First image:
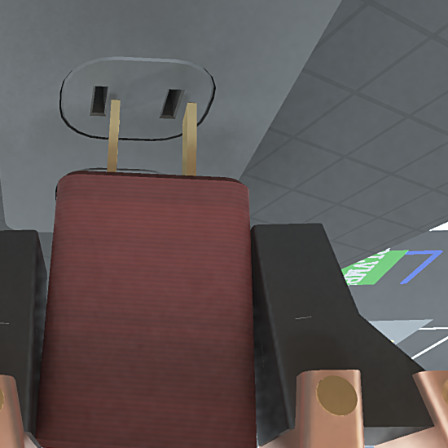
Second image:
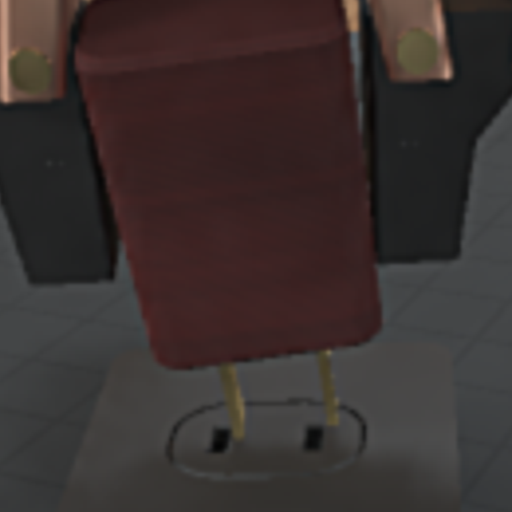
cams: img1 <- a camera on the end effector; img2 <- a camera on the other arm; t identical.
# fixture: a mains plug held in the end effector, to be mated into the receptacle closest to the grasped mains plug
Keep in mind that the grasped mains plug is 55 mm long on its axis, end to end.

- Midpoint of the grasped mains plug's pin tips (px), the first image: (152, 109)
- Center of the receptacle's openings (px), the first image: (135, 103)
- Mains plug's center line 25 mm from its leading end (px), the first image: (147, 248)
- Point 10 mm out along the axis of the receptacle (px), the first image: (139, 149)
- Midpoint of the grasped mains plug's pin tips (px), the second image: (285, 419)
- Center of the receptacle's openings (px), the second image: (267, 437)
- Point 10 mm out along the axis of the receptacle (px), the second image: (261, 370)
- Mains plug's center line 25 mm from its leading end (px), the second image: (255, 256)
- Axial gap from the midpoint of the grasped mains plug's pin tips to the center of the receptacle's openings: 2 mm
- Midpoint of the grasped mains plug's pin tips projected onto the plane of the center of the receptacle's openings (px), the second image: (286, 433)
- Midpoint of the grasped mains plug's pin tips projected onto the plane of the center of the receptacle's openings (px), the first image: (151, 99)
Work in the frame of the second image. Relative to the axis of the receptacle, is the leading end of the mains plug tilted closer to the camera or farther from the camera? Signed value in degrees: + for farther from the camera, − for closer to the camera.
9
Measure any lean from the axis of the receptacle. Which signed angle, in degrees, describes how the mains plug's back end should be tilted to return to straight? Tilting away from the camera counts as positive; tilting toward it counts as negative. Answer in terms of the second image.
+9°
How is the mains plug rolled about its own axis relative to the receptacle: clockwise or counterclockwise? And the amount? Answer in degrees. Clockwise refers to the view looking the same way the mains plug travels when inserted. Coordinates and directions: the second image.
6° counterclockwise
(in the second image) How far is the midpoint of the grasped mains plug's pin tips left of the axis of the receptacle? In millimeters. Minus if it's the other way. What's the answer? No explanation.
-3
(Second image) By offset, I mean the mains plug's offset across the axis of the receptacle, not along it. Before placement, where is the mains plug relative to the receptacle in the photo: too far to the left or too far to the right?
It's too far to the right.
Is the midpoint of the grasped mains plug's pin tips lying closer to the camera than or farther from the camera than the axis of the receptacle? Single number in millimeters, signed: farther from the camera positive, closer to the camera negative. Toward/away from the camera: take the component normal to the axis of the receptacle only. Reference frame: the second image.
1
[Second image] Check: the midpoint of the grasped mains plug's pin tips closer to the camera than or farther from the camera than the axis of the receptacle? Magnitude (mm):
1 mm farther
